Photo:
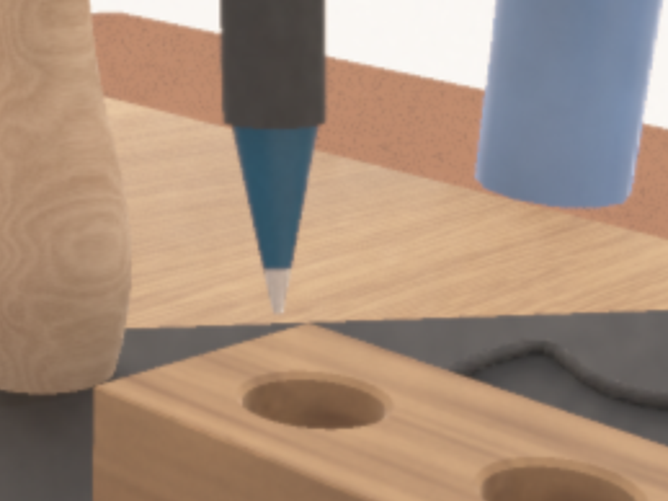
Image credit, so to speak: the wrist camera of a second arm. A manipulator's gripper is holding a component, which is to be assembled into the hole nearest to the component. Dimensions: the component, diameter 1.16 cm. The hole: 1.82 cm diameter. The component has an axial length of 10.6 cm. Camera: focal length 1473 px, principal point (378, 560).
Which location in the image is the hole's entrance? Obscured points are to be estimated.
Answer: (315, 398)

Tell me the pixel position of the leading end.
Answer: (277, 312)

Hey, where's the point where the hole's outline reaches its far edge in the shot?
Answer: (316, 374)

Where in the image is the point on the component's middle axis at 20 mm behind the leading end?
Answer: (275, 138)

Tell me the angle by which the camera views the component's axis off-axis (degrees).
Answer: 75

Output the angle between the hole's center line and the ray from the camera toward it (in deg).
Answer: 69

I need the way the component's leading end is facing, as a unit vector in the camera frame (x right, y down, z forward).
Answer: [-0.01, 0.91, 0.42]

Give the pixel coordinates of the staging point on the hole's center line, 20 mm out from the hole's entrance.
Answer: (327, 242)

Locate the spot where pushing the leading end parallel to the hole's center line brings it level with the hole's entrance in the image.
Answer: (271, 414)

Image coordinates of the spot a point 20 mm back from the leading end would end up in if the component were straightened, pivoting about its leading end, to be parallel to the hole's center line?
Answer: (289, 140)

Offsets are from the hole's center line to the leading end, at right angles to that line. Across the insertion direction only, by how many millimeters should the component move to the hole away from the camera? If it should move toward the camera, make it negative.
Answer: +6 mm

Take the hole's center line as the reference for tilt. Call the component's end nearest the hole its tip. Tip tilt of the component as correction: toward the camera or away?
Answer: As correction, the tip should be tilted 3° away from the camera.

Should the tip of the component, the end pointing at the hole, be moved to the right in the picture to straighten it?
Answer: No

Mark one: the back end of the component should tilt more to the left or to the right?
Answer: right

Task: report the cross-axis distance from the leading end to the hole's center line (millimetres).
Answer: 8
